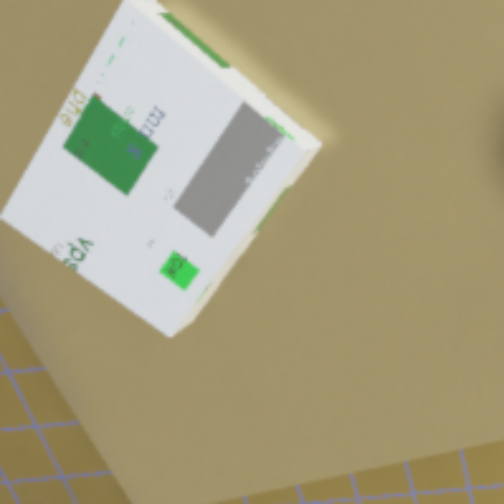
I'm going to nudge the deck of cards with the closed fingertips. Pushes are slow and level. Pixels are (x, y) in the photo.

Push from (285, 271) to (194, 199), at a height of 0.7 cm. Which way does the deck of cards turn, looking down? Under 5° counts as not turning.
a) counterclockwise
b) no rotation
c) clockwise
b
